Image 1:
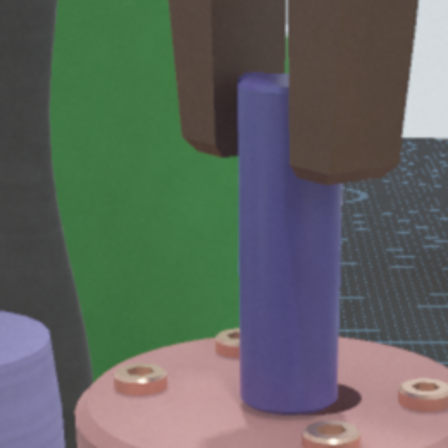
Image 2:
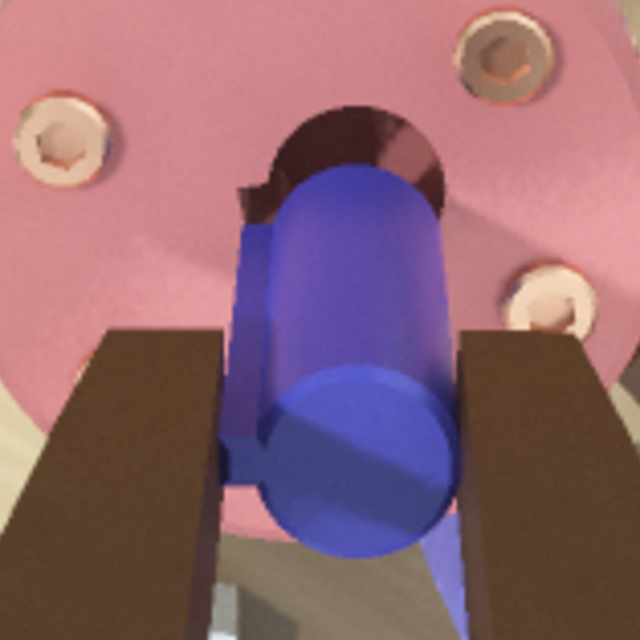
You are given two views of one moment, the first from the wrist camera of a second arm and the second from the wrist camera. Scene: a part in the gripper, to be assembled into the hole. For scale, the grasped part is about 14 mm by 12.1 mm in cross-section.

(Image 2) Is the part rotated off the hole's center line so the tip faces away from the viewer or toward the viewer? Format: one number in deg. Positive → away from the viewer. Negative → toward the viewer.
1
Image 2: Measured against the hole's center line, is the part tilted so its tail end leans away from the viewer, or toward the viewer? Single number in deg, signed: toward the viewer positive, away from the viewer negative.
1
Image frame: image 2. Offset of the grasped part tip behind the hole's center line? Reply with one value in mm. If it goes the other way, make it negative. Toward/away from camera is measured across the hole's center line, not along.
4
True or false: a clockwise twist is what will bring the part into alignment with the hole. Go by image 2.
False
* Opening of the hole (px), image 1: [312, 397]
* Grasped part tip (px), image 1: [288, 400]
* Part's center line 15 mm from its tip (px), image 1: [289, 283]
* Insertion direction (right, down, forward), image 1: [-0.02, 0.91, 0.41]
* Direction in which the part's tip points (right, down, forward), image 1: [-0.03, 0.92, 0.39]
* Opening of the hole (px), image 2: [356, 190]
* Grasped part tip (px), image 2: [356, 243]
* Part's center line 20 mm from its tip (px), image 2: [356, 347]
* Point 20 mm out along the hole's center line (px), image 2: [360, 294]
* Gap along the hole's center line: 0 mm
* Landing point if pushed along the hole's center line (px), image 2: [356, 241]
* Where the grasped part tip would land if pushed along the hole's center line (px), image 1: [288, 404]
